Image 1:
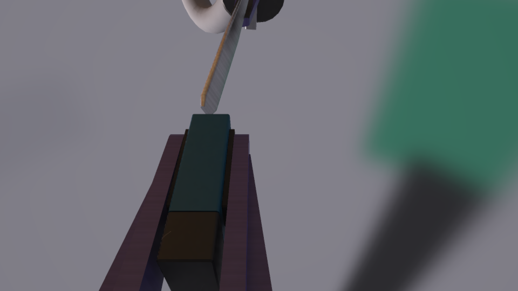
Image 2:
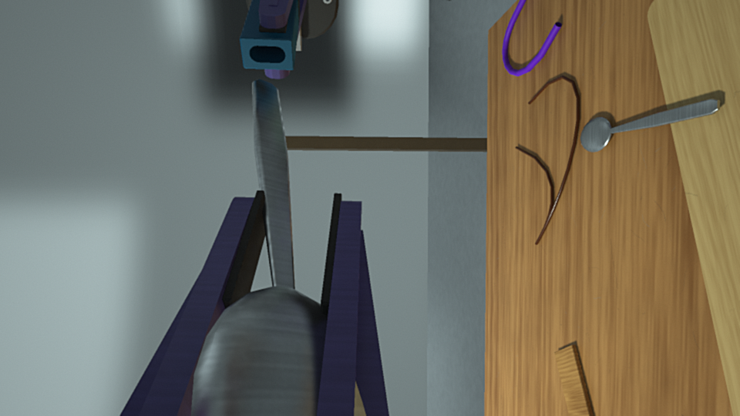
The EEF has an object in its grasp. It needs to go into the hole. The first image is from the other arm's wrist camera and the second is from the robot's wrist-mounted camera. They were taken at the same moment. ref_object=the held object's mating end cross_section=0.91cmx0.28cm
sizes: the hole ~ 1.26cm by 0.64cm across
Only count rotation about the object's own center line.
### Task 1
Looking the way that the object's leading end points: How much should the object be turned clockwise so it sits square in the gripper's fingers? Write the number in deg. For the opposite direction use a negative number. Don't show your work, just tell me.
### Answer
-25.8

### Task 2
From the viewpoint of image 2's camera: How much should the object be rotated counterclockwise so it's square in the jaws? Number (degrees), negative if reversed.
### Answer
25.8

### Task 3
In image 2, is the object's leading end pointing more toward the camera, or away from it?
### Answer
away

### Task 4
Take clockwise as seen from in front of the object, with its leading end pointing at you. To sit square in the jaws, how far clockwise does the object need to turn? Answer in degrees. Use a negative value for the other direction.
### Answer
25.8
